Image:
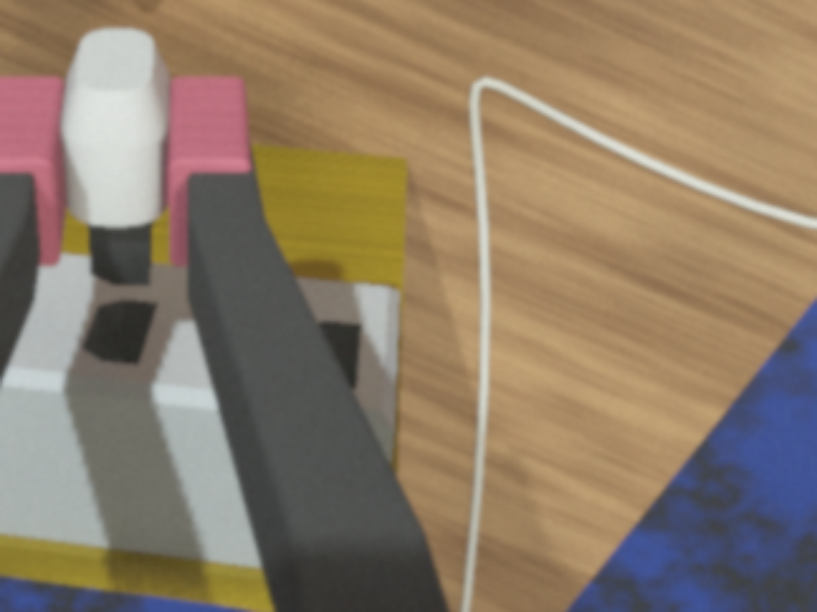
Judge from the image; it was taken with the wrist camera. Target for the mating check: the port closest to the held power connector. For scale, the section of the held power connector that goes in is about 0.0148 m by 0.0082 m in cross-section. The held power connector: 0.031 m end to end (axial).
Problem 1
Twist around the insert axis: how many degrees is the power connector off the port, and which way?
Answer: 9°, counterclockwise

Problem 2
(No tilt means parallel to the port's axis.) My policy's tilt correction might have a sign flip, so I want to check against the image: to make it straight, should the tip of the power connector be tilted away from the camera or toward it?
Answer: The tip should be tilted toward the camera.

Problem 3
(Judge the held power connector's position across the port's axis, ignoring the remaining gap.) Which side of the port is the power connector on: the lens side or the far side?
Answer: the lens side
